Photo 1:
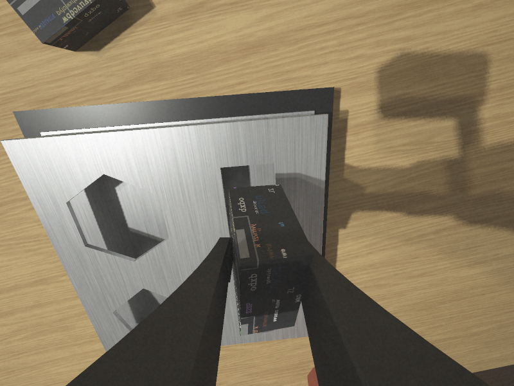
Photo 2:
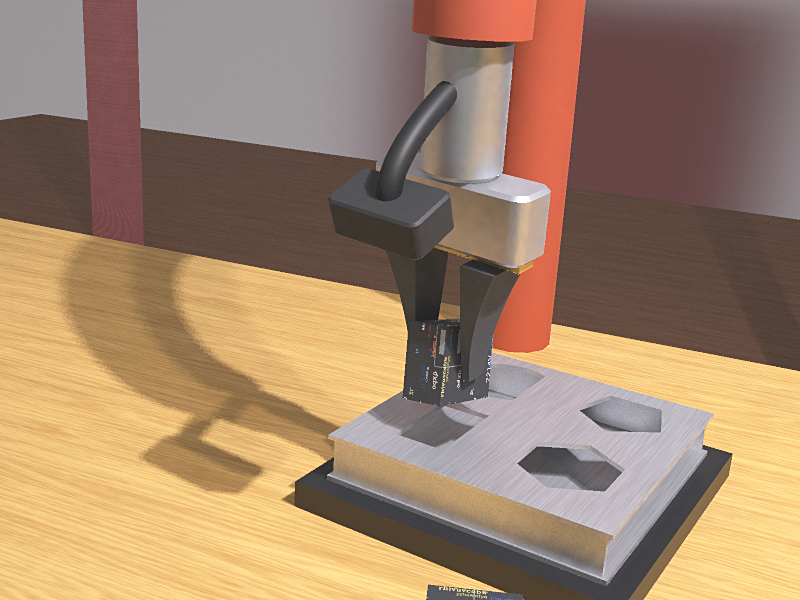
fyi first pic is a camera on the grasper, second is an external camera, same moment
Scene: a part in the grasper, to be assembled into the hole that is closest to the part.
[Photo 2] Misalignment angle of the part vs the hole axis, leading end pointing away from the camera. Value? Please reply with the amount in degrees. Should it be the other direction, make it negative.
-14.2

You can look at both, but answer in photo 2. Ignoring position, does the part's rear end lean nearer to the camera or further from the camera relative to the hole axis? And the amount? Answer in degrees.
further, 14.2 degrees

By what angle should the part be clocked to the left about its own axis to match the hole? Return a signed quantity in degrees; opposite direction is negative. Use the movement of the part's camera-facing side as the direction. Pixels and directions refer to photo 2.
-4.8
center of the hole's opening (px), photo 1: (251, 209)
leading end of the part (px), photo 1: (253, 224)
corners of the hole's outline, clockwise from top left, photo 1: (220, 167), (274, 163), (278, 245), (231, 249)
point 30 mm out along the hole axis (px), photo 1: (253, 234)
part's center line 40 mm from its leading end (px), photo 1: (267, 282)
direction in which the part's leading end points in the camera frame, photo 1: [-0.18, -0.57, 0.80]
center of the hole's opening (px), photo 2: (443, 424)
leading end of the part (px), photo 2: (446, 398)
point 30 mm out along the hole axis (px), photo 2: (447, 381)
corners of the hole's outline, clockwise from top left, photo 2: (395, 434), (445, 401), (489, 415), (442, 449)
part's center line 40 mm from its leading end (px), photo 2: (451, 336)
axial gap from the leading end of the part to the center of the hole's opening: 18 mm
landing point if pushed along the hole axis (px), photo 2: (444, 423)
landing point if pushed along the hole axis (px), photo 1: (252, 210)
